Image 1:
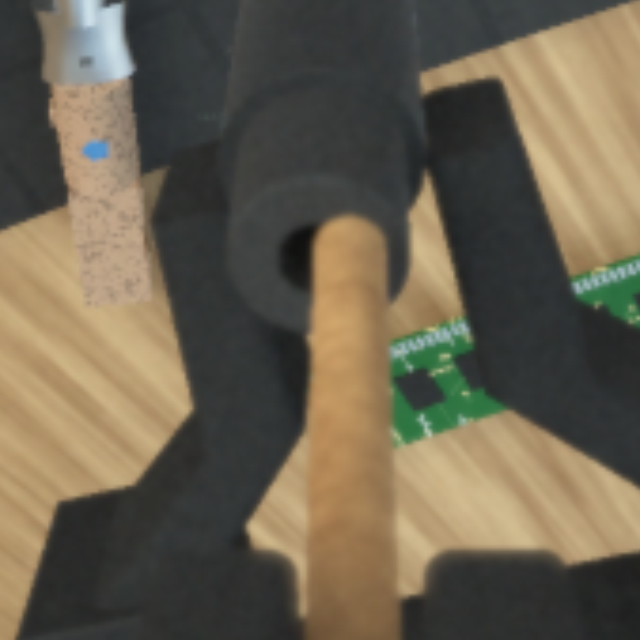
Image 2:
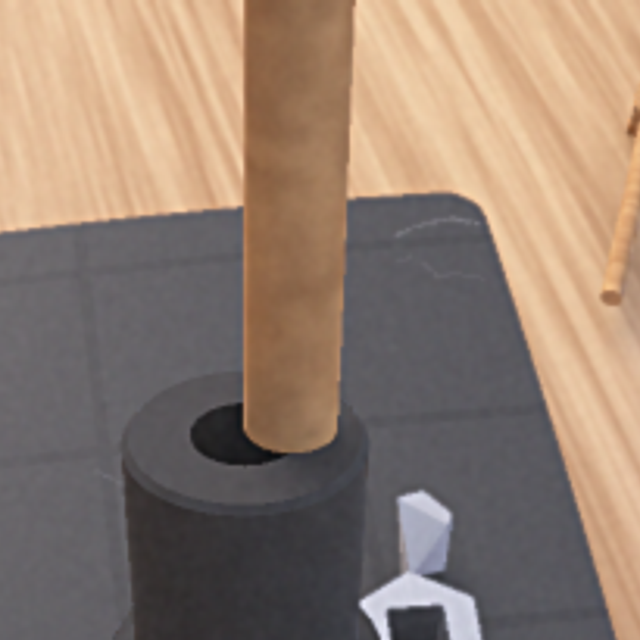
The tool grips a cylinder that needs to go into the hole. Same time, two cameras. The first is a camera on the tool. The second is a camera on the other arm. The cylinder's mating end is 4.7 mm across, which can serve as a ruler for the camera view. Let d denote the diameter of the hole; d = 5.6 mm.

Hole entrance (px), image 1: (318, 259)
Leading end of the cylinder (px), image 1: (350, 247)
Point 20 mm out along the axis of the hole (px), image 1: (312, 421)
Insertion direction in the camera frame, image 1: [0.01, -0.66, 0.75]
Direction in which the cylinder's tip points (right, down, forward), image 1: [0.00, -0.66, 0.75]
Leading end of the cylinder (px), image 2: (290, 425)
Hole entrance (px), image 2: (244, 433)
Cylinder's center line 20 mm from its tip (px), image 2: (298, 54)
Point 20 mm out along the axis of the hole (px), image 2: (242, 61)
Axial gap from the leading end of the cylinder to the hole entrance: 0.2 mm
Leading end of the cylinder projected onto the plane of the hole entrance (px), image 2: (290, 428)
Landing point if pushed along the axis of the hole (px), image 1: (350, 246)
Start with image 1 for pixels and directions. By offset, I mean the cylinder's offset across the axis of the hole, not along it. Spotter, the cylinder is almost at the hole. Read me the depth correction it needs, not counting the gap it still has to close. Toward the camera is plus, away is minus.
-1.1 mm
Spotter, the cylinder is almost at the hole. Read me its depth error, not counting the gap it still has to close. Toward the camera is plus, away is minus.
+1.1 mm
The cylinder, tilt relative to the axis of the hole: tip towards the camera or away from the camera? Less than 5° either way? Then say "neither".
neither
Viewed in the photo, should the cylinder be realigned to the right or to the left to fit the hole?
Left
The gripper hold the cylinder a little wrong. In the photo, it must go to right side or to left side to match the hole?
Left side
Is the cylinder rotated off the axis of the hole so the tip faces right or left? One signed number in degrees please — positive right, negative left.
-0.4
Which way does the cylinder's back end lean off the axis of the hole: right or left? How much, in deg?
Right, 0.4°
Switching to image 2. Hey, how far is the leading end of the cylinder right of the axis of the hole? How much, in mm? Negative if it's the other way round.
2.3
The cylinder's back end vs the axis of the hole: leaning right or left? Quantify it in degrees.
Right, 0.4°
